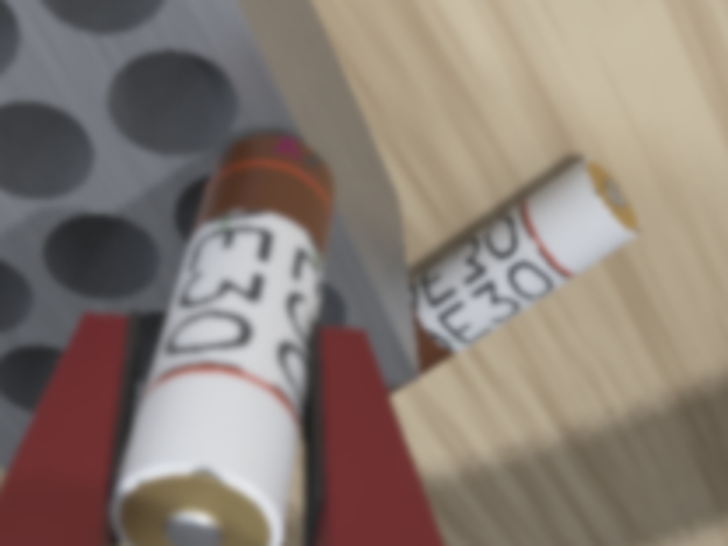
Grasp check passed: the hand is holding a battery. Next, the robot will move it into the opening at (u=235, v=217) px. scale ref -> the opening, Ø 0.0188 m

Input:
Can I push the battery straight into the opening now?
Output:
No. Swing the battery's tail end 7 degrees to the right and 6 degrees away from the viewer, pivoting on its leading end. Shift the battery 5.5 mm to the left and 10.2 mm away from the viewer. Then slide it straight in.

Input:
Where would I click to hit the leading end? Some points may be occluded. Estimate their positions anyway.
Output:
[273, 187]

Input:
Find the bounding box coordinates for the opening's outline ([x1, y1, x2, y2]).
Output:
[174, 169, 296, 262]

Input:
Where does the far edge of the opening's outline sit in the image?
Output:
[235, 262]

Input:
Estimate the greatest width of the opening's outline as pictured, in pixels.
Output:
123

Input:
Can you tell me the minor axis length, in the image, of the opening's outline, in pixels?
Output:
92

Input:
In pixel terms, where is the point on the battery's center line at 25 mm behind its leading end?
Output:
[248, 294]

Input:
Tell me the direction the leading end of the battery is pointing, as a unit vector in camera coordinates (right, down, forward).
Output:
[0.17, -0.54, 0.82]

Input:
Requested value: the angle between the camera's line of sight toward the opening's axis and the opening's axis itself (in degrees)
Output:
41

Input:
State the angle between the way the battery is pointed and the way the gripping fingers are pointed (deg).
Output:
9

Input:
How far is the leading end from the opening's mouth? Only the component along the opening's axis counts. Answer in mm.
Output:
4.9 mm

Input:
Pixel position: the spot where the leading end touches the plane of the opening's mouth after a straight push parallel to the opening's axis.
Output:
[273, 166]
